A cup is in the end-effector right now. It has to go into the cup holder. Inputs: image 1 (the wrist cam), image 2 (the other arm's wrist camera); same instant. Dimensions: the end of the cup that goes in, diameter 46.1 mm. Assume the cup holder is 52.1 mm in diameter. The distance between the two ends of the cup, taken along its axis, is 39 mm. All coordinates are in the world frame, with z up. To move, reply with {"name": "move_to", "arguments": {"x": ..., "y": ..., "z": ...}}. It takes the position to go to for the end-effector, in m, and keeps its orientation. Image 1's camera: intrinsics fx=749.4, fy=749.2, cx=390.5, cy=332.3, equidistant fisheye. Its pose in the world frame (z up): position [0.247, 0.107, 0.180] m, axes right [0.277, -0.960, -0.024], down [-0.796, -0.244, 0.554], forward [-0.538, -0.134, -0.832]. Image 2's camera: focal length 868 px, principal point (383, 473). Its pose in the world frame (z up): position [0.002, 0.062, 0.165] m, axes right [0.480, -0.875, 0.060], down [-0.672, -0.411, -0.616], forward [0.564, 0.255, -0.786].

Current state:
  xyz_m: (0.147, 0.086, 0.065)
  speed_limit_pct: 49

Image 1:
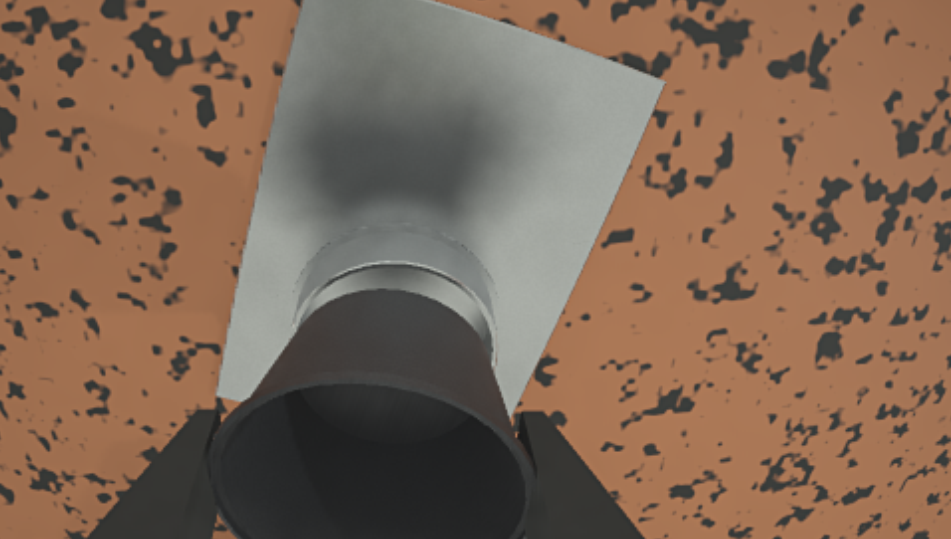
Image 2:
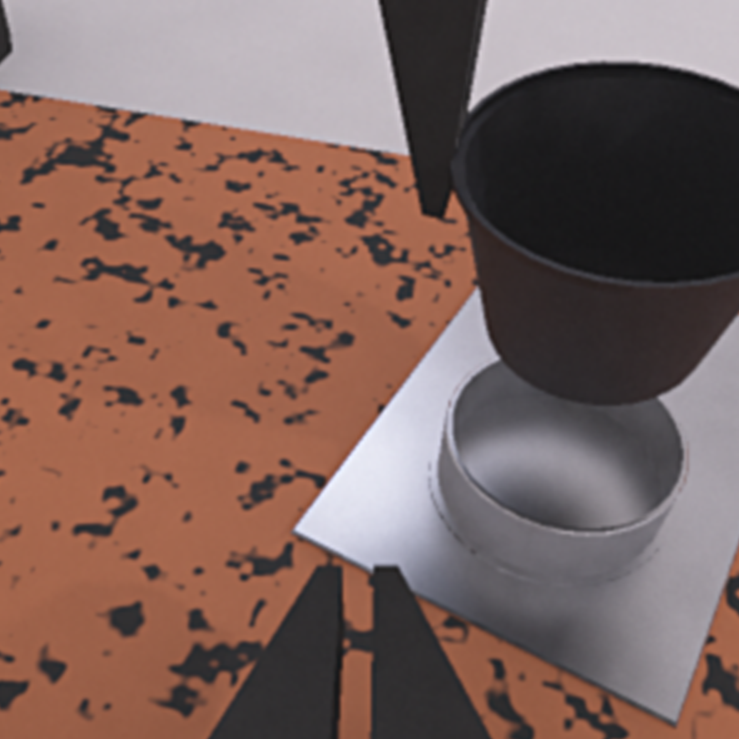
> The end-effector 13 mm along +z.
{"name": "move_to", "arguments": {"x": 0.147, "y": 0.086, "z": 0.078}}
